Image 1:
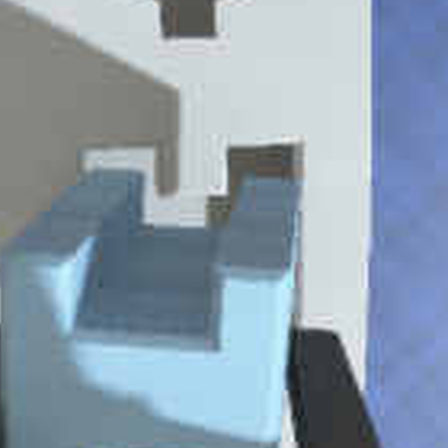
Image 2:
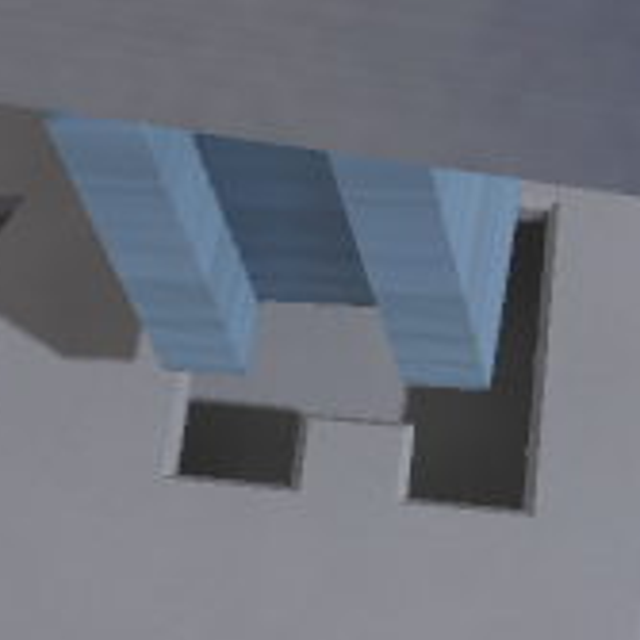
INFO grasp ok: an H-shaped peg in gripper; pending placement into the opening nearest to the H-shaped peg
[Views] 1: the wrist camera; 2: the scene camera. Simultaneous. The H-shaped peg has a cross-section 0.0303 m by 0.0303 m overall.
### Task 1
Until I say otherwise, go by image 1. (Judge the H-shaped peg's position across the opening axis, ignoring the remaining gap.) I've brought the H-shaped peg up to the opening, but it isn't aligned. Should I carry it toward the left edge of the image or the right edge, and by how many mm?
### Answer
The right edge, 1 mm

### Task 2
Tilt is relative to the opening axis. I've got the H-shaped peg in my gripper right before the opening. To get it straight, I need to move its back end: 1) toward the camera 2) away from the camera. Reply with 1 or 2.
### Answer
2

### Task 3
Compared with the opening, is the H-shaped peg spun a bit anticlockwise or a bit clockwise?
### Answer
clockwise

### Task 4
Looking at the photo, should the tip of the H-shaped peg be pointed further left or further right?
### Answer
It should be pointed further left.

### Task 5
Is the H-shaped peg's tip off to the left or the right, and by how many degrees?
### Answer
The right, 10°

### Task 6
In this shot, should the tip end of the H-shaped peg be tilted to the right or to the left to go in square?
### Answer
It should be tilted to the left.

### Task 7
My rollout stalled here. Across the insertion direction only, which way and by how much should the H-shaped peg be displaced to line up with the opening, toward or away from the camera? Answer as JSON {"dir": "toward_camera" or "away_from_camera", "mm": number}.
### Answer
{"dir": "away_from_camera", "mm": 1}

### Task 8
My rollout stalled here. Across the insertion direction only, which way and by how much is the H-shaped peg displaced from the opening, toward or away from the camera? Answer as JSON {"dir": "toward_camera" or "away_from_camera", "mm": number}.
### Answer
{"dir": "toward_camera", "mm": 1}
